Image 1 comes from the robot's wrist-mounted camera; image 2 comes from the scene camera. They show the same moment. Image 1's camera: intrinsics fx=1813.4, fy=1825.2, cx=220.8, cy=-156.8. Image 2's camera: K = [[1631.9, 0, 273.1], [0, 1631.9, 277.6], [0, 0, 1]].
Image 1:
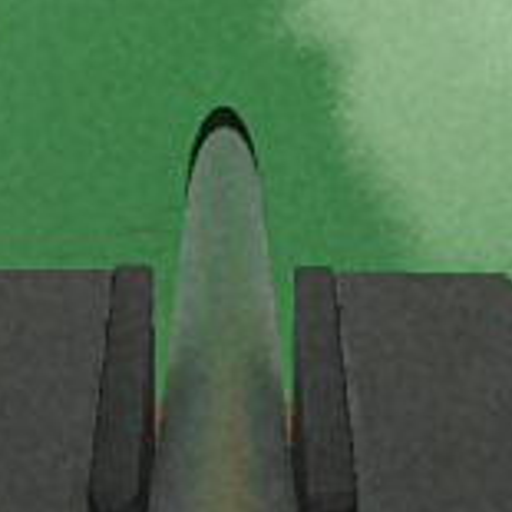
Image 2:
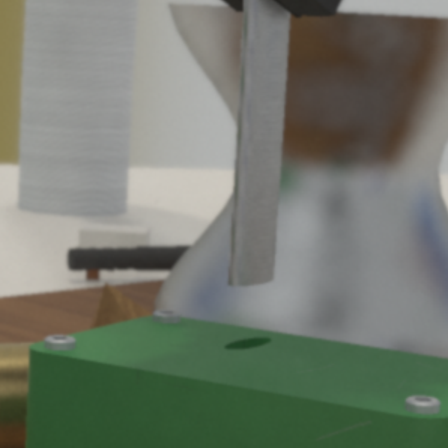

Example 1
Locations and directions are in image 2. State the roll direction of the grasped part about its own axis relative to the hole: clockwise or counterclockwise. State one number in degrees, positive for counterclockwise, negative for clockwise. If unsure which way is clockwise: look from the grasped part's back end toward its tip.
0
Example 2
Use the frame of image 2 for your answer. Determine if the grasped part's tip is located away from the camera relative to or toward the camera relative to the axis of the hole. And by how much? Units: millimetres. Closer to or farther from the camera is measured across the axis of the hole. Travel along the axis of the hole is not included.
0.0 mm
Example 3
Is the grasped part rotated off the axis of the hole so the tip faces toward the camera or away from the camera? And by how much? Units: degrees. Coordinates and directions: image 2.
0°
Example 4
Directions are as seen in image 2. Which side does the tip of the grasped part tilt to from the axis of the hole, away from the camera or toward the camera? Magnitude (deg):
0°
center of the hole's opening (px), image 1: (222, 207)
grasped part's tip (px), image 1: (224, 236)
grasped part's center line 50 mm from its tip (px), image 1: (222, 479)
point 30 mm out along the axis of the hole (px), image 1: (225, 298)
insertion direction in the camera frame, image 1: [0.00, 0.03, 1.00]
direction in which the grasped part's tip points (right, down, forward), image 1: [0.00, 0.02, 1.00]
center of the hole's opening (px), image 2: (248, 343)
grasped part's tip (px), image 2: (251, 281)
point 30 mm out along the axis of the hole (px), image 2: (256, 182)
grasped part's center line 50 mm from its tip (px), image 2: (267, 7)
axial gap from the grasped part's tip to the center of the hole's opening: 11.6 mm
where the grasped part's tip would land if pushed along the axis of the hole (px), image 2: (248, 343)
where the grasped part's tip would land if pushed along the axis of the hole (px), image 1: (223, 206)
